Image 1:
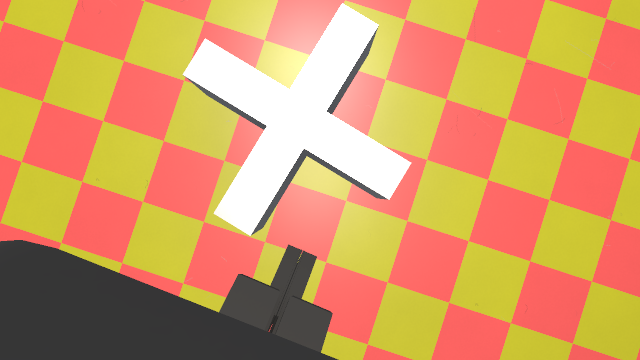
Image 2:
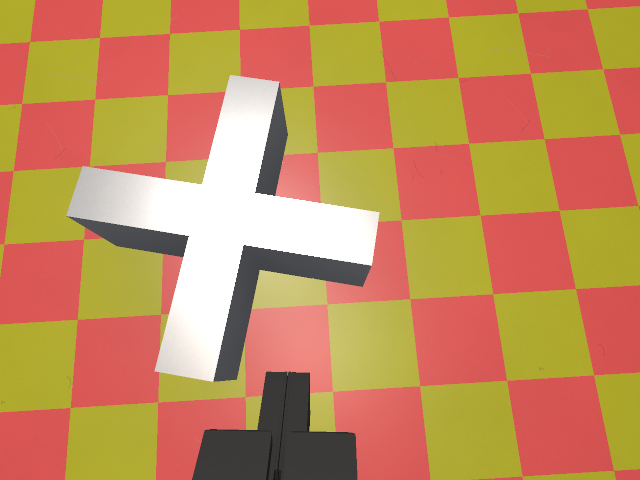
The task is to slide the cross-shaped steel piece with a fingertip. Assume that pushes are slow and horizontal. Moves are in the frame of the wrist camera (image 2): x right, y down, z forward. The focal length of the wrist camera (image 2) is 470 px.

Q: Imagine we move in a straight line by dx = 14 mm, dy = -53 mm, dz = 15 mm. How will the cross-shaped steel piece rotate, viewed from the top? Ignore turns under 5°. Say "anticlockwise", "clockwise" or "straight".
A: anticlockwise
